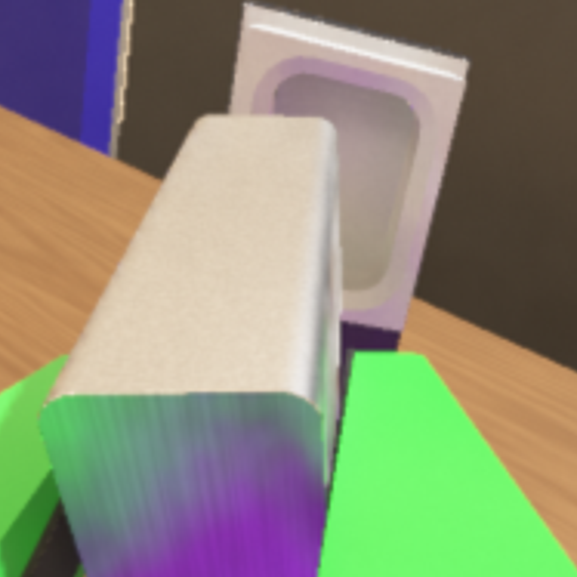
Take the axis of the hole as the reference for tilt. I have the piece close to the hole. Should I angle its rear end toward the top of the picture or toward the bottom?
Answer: Top

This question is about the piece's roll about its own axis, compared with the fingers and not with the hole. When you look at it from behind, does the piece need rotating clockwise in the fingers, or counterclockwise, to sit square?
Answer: counterclockwise

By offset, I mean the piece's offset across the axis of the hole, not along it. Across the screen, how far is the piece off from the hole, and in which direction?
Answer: 6.6 mm to the left

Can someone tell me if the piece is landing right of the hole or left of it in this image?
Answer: It's landing left of it.

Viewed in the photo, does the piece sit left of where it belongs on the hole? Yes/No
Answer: Yes

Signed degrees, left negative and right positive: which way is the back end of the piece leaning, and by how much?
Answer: -2°

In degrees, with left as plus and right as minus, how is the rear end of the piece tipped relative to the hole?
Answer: +2°

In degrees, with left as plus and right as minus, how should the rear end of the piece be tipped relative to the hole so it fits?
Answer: -2°

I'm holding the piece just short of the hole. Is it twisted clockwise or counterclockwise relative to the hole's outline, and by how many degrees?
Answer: Counterclockwise, 12 degrees.

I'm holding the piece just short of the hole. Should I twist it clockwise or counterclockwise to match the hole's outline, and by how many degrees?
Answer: Clockwise, 12 degrees.

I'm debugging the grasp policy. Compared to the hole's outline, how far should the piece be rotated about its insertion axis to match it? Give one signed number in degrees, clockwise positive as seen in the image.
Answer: 12°
